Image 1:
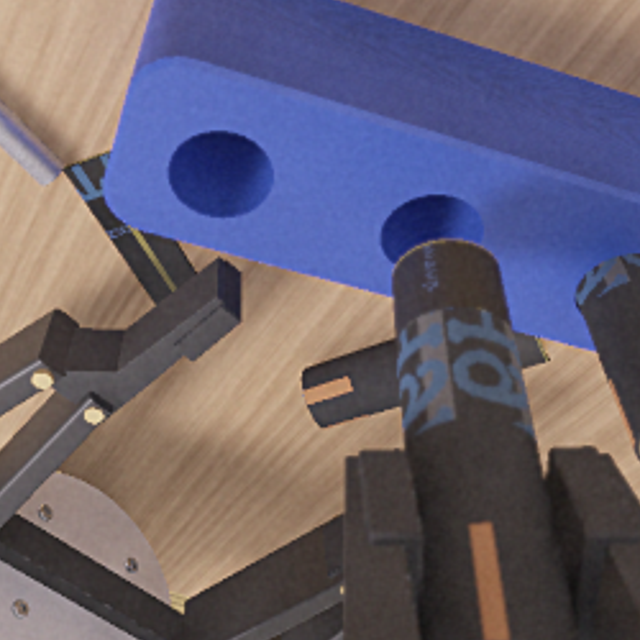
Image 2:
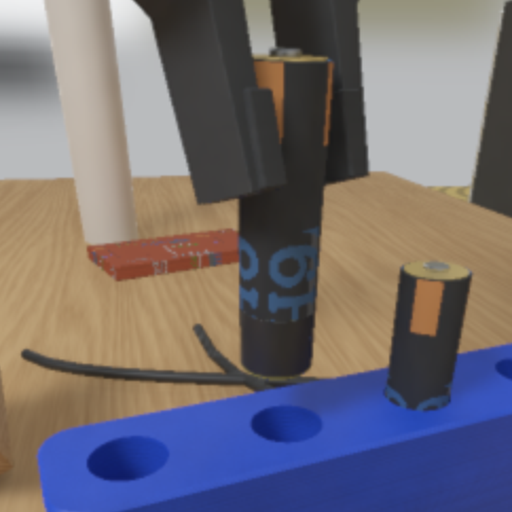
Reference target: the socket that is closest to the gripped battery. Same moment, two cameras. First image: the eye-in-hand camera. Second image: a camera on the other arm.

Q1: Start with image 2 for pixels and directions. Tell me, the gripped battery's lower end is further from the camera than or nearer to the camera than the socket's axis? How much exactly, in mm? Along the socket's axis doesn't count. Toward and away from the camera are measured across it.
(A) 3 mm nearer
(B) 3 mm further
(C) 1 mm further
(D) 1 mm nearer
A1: B
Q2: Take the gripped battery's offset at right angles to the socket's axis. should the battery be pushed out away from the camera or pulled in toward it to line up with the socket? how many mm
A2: pulled in toward the camera, 3 mm
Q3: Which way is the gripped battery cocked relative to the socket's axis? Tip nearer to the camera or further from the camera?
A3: further
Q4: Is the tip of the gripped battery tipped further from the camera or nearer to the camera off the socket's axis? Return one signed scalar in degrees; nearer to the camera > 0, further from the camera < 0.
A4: -4
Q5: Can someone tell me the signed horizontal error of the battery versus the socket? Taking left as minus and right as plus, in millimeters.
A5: -3 mm
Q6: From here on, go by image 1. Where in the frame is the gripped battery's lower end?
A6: (445, 276)
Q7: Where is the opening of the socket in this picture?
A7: (431, 235)
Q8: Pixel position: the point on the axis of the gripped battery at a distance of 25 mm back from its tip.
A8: (462, 395)
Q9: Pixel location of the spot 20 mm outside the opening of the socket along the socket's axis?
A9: (446, 309)
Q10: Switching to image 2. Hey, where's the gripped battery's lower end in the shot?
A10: (276, 362)
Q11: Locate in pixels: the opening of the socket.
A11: (286, 423)
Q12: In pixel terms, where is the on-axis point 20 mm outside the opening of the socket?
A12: (287, 353)
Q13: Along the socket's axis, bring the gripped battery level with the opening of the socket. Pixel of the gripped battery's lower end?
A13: (275, 417)
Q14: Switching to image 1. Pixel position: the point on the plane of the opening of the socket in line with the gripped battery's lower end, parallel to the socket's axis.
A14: (432, 218)
